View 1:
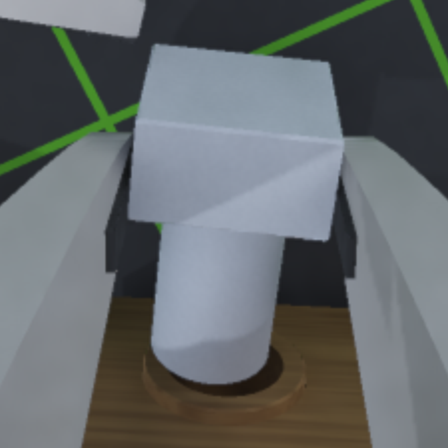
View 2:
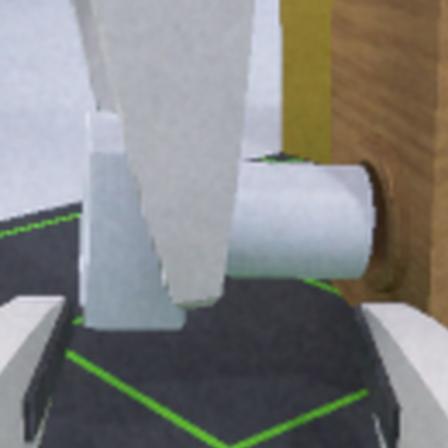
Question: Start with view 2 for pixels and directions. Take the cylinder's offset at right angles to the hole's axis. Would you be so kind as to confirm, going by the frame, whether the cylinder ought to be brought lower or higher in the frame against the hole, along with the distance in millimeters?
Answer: Higher, 1.0 mm

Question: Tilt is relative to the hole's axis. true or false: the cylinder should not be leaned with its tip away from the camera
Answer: false

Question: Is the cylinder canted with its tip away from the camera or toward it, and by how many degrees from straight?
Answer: Tip toward the camera, 1.6°

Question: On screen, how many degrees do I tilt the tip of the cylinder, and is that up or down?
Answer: 6.7°, up

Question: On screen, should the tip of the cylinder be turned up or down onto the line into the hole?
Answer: up

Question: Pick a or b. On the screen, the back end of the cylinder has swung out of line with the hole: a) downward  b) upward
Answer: b

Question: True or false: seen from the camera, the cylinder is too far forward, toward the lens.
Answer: True

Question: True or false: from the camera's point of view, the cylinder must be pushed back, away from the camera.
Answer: True
